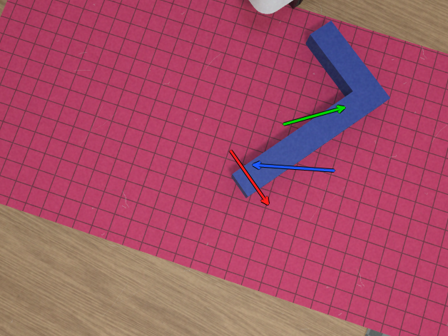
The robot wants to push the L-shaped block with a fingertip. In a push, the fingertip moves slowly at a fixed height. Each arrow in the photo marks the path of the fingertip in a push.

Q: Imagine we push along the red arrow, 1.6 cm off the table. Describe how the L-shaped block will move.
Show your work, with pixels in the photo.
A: The push goes from (230, 151) to (267, 203).
In the photo, it goes mostly down.
The center of mass is at (318, 114).
The push's line passes left of the center of mass.
Pushing down, left of the center of mass, turns it counterclockwise.
Answer: It slides, and turns counterclockwise by about 20° (seen from above).
